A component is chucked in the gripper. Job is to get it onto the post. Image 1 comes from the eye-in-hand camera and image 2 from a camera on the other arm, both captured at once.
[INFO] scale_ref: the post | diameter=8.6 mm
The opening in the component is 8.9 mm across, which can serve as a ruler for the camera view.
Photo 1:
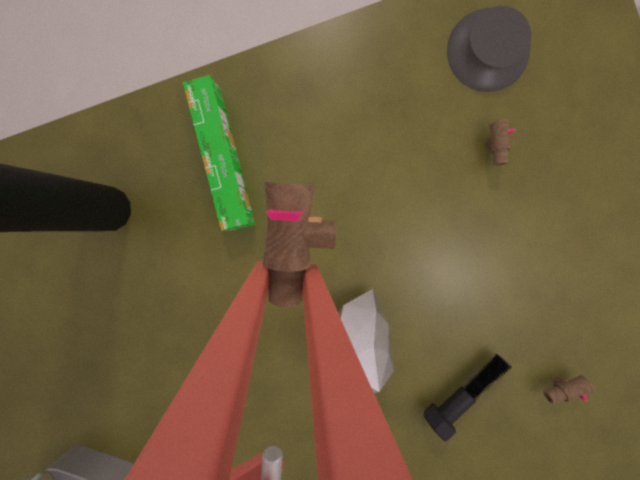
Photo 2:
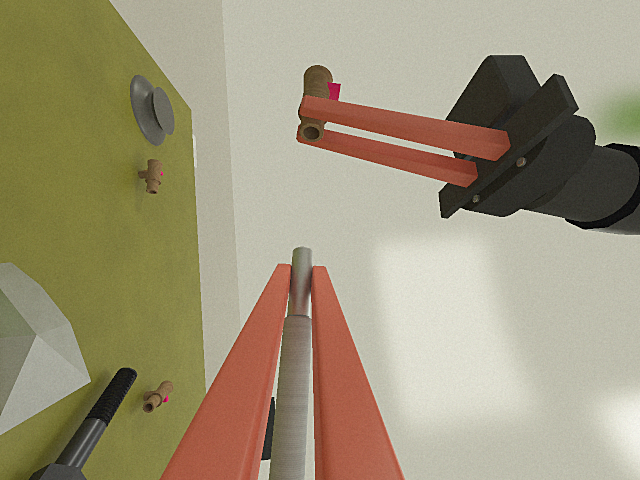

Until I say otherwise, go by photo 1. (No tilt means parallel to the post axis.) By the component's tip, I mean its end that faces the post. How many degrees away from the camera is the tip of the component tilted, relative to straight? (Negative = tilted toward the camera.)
2°
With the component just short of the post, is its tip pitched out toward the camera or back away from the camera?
Back away from the camera
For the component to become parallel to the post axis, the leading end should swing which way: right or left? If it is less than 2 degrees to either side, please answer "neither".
neither
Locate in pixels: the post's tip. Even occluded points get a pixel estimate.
(272, 453)
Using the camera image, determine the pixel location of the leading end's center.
(285, 299)
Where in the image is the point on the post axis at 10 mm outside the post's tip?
(273, 433)
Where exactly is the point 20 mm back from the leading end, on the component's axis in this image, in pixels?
(287, 249)
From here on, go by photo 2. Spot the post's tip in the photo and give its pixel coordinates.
(303, 250)
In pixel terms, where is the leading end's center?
(311, 133)
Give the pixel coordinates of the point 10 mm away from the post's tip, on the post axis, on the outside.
(304, 229)
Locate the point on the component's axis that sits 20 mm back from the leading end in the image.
(314, 107)
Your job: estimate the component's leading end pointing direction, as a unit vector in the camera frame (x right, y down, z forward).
[-0.08, 0.90, -0.43]
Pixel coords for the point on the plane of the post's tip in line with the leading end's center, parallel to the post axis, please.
(303, 251)
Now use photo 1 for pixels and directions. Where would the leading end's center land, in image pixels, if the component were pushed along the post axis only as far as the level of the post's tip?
(276, 453)
